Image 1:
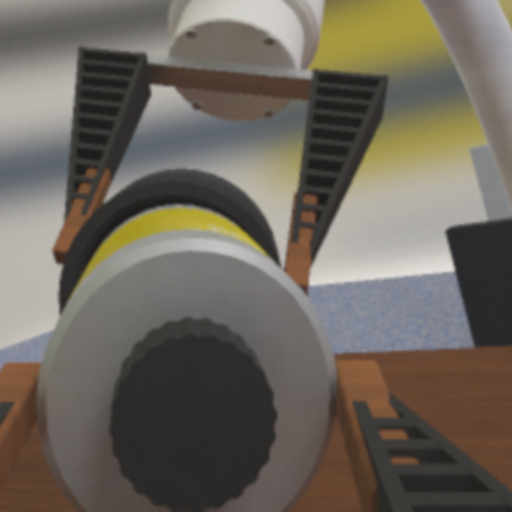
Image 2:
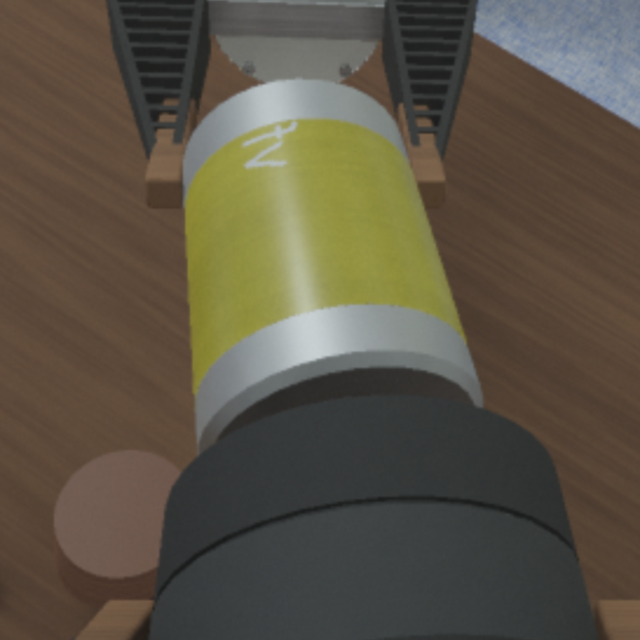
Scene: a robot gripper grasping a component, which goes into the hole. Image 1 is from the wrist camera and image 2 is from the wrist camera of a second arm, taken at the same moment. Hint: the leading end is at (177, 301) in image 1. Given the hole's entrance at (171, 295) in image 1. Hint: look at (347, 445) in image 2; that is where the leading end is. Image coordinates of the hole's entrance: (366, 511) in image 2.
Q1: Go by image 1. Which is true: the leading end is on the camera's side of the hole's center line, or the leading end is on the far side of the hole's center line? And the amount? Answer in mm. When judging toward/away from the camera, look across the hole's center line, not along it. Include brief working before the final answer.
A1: Image 1: leading end at (177, 301), hole at (171, 295)
Image 2: leading end at (347, 445), hole at (366, 511)
Let g be the gap along the axis, d the offset away from image 1's camera, and s the offset to the right in image 1
s ≈ 2.2 mm
In image 1 it looks 0.8 mm out along the axis: 0.28 g + 0.96 d - 0.02 s = 0.8
In image 2 it looks 12.2 mm out along the axis: 0.87 g - 0.47 d - 0.12 s = 12.2
Solving: g = 12.8 mm, d = -2.9 mm
Final answer: camera's side, 2.9 mm
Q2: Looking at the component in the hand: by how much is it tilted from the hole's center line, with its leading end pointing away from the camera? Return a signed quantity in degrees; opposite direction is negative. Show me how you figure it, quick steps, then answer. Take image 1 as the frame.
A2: Leading end at (177, 301)
50 mm back along its center line: (184, 349)
If it were straight, that would be at (156, 366)
The difference has a component of 24.1 px towards the camera
At about 4.67 px/mm, that's 24.1 / 4.67 = 5.2 mm
Its back end leans asin(5.2 / 50) = 6° that way, so its leading end points away from the camera
Final answer: 6
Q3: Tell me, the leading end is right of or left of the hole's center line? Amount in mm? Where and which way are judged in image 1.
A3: right, 2.2 mm
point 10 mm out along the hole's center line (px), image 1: (167, 305)
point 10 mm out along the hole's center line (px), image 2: (363, 462)
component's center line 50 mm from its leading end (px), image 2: (311, 251)
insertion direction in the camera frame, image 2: [0.13, 0.67, -0.73]
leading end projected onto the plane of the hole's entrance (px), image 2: (350, 506)
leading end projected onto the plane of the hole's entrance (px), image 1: (181, 289)
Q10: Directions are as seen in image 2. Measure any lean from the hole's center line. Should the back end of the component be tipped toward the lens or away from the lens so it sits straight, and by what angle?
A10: Away from the lens, 4°
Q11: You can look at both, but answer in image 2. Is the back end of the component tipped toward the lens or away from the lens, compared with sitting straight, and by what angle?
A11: Toward the lens, 4°
